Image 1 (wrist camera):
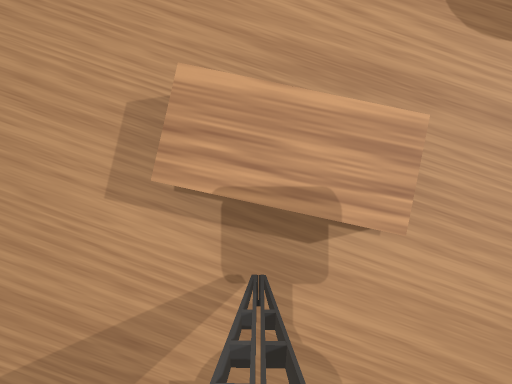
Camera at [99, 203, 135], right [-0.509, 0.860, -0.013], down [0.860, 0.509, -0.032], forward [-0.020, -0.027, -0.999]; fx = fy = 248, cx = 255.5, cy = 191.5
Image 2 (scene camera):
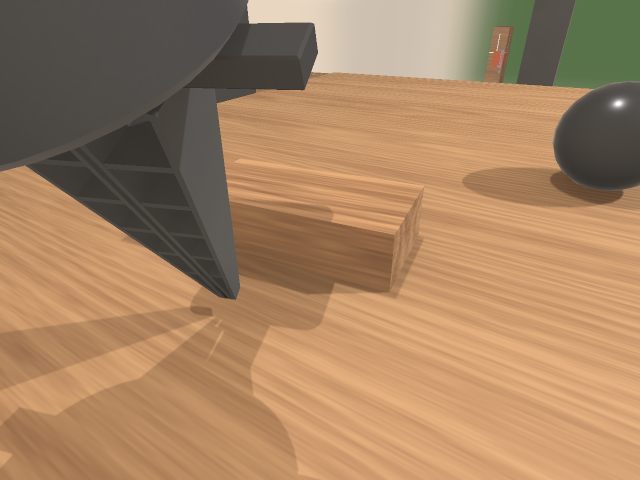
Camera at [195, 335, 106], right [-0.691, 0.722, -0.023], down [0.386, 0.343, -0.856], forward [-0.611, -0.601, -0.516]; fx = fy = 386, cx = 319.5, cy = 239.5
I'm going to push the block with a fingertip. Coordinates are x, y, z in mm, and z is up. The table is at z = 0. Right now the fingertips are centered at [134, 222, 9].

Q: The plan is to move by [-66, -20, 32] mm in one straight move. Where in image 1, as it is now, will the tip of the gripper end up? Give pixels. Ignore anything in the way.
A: [302, 127]

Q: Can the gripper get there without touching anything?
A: No.
